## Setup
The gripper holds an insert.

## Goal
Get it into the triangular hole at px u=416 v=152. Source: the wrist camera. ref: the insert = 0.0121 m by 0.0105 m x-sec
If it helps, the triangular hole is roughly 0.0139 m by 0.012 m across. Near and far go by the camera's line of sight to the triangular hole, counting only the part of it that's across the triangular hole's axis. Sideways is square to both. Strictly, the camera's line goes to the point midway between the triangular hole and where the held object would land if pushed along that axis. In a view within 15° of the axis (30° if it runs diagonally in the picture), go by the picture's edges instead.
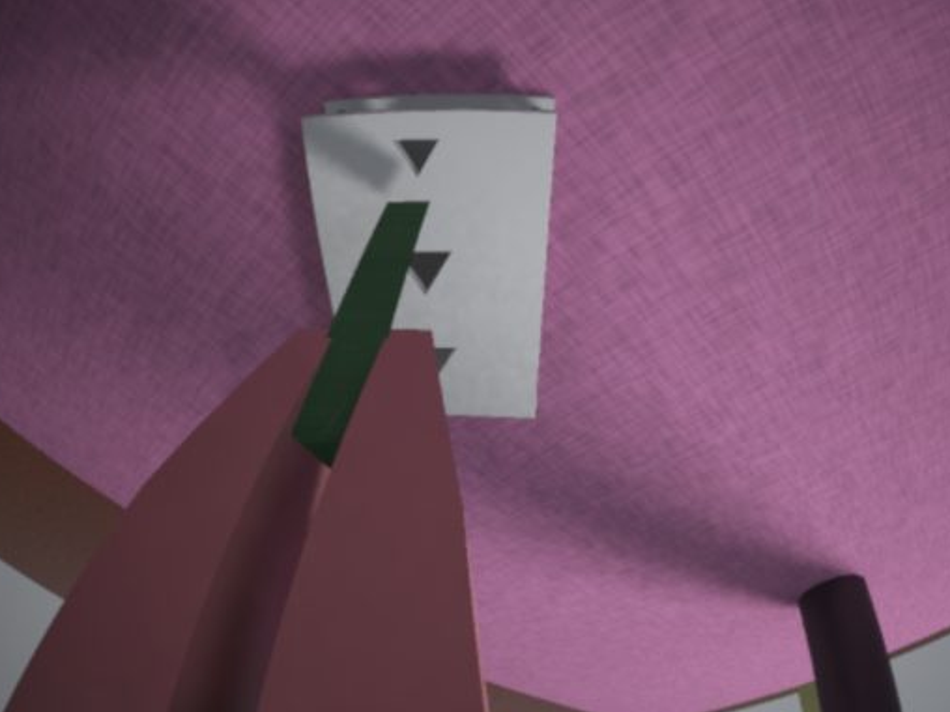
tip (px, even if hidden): [410, 211]
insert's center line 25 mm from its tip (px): [394, 253]
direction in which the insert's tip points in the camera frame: [-0.05, -0.72, 0.69]
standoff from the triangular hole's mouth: 11.8 mm
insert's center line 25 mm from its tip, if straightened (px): [389, 252]
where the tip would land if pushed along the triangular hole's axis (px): [418, 195]
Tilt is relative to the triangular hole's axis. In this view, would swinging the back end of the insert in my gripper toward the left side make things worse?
No
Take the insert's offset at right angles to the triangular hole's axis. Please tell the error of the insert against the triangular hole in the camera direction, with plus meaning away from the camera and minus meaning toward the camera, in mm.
+11.9 mm
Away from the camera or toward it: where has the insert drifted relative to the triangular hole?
Away from it
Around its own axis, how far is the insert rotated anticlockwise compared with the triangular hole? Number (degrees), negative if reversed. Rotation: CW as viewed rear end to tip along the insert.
0.0
